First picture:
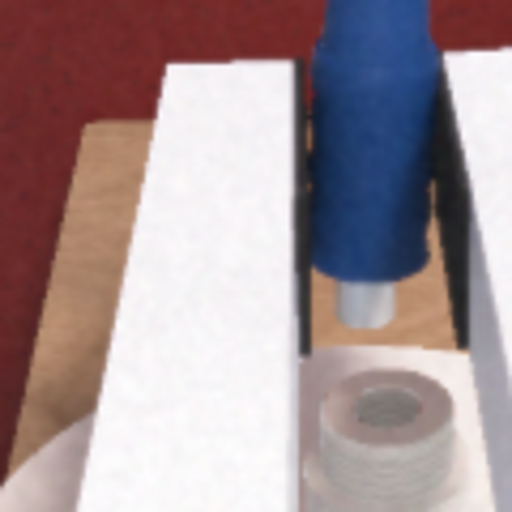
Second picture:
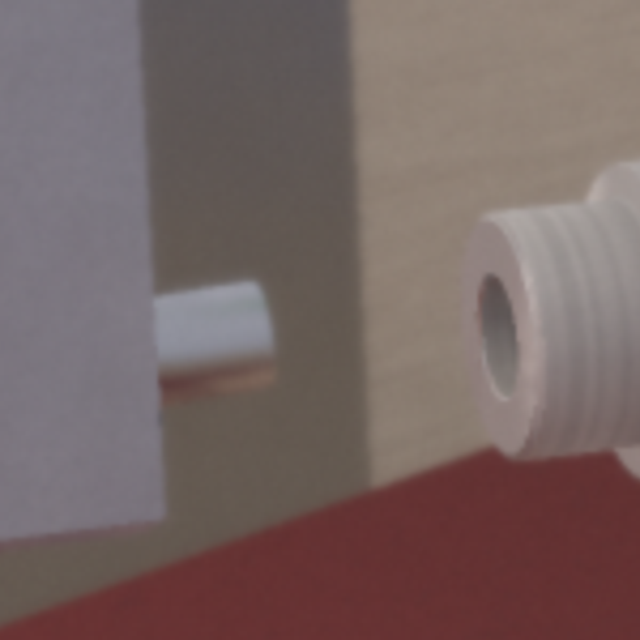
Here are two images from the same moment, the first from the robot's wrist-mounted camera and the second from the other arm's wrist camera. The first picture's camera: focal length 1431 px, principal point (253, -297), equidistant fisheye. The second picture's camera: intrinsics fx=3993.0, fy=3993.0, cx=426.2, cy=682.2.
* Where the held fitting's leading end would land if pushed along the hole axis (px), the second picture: (508, 306)
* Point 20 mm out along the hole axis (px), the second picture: (159, 376)
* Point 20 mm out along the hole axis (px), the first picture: (385, 254)

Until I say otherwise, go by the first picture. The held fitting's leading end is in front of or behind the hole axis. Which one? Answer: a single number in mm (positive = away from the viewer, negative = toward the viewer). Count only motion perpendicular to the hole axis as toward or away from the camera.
-3

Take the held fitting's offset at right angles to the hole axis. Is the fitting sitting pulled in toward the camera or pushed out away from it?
Pulled in toward the camera, 3 mm.

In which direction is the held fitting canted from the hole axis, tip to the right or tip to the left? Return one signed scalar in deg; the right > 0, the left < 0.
-3

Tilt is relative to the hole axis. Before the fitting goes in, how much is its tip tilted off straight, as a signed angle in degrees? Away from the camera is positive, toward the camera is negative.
-4°
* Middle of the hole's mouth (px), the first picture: (387, 406)
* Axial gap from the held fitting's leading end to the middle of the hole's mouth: 14 mm
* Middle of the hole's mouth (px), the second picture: (497, 337)
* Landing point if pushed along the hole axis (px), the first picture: (366, 421)

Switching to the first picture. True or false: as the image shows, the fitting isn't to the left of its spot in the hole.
False
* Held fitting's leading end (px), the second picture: (264, 334)
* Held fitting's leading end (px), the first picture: (364, 314)

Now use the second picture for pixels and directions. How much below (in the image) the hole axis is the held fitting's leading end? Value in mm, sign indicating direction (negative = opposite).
-2

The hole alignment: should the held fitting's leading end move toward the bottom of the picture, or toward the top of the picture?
Down

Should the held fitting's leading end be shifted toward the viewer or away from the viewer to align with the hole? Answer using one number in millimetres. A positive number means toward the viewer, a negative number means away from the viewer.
-3
